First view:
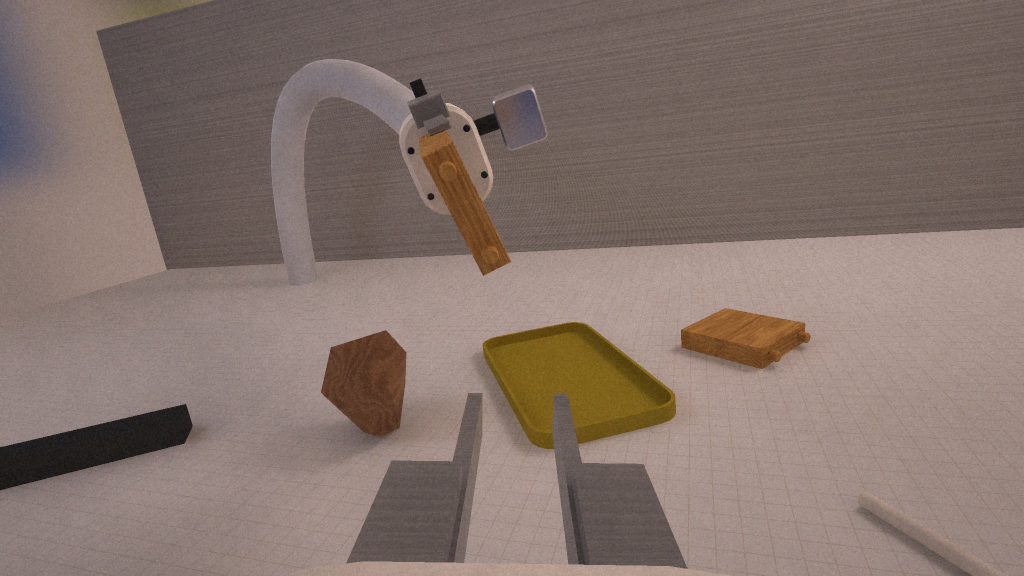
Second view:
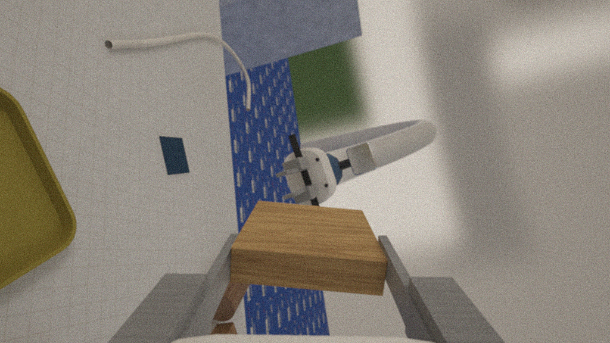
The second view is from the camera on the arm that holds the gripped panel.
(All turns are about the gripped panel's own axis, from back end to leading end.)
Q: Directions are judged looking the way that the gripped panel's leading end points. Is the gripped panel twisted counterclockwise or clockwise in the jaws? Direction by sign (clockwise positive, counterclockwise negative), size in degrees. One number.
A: 5
